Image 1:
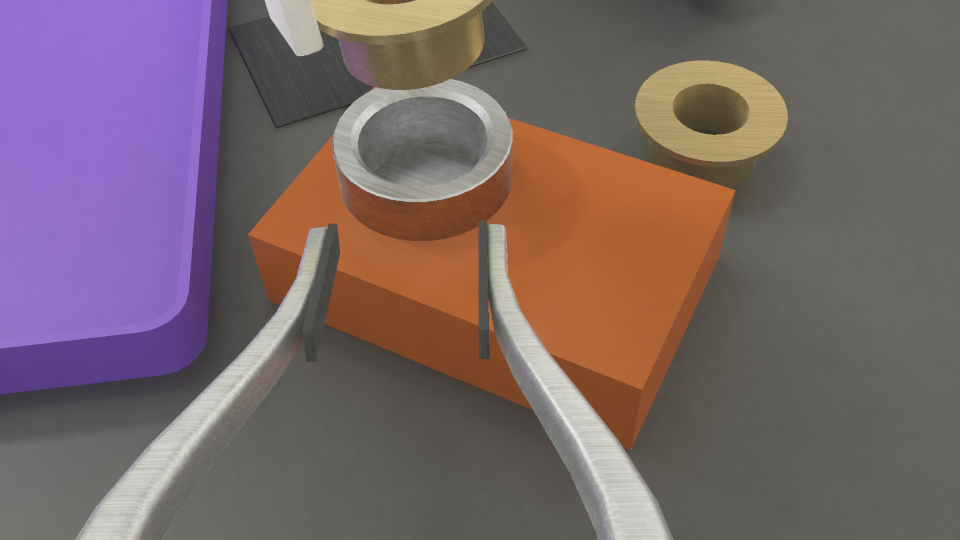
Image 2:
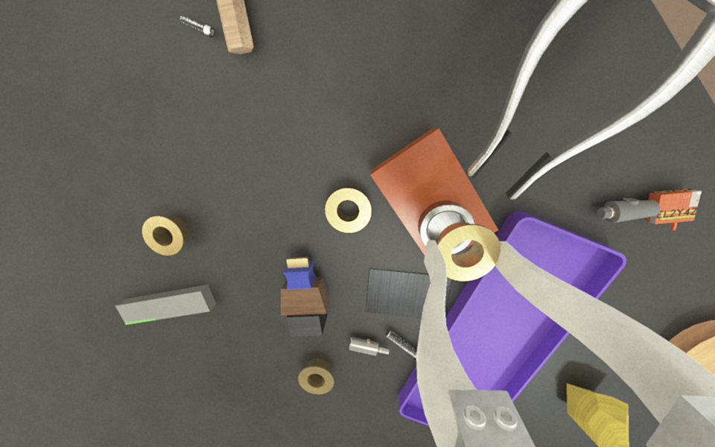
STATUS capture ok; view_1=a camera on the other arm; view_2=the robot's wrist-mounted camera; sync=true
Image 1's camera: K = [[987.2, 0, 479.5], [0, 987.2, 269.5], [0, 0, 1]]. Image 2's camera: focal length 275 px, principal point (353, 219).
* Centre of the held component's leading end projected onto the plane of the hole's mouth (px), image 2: (449, 228)
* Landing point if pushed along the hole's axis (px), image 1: (423, 141)
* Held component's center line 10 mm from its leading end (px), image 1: (405, 3)
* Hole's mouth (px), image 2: (447, 230)
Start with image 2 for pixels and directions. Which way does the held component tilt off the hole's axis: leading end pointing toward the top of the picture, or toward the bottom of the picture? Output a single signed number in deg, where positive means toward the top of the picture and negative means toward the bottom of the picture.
4
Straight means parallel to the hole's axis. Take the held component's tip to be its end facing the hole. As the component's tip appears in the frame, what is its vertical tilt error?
Tip tilted up
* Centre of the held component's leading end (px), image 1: (413, 45)
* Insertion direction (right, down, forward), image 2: [0.08, -0.32, 0.94]
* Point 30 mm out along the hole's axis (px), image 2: (458, 246)
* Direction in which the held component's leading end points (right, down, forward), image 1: [0.11, 0.66, 0.74]
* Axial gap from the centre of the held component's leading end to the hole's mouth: 27.3 mm
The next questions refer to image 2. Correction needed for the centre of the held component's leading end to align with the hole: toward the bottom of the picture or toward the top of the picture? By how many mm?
Down, 2.2 mm
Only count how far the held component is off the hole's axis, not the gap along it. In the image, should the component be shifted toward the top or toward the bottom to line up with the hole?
Toward the bottom
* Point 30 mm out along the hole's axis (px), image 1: (411, 27)
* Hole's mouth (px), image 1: (422, 134)
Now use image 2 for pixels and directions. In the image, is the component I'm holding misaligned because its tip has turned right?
No
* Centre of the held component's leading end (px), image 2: (459, 241)
